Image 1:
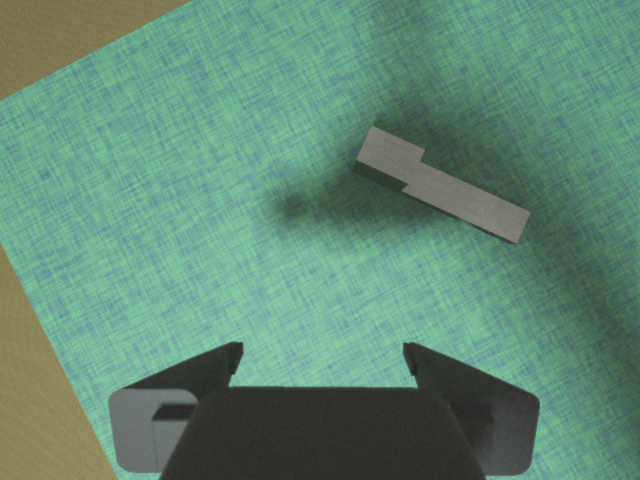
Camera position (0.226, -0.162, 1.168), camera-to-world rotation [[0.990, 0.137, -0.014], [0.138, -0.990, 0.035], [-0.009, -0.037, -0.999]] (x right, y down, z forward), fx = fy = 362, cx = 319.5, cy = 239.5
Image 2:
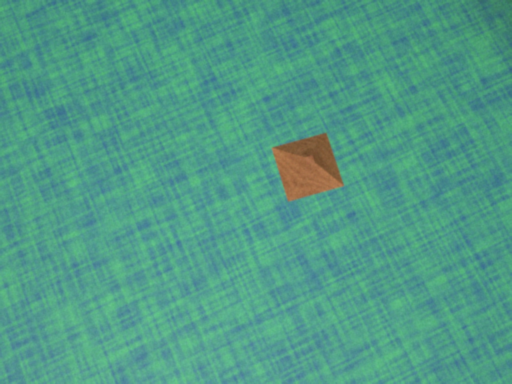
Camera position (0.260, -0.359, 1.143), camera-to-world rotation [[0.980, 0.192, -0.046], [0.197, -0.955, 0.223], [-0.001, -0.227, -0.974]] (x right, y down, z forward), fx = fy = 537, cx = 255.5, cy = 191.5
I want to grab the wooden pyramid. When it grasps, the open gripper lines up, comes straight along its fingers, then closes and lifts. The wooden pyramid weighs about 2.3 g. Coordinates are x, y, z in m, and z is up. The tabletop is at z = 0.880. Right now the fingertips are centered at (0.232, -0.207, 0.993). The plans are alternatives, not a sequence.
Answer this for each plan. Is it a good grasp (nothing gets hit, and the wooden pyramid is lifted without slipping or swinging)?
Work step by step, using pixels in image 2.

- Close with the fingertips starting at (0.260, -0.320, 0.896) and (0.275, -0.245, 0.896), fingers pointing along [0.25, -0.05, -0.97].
Open fingertips: (274, 232) and (331, 90)
Their height above the table: 0.016 m
Way in: clear.
Between the pads: nothing. They close 0.004 m short of it.
Answer: No

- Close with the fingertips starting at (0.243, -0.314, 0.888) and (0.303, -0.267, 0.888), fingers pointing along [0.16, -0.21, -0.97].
Open fingertips: (240, 214) and (378, 148)
Their height above the table: 0.008 m
Way in: clear.
The fingers overlap it by 0.002 m from their tips.
They meet a corner or a slope.
That's too steep for friction to hold.
Answer: No
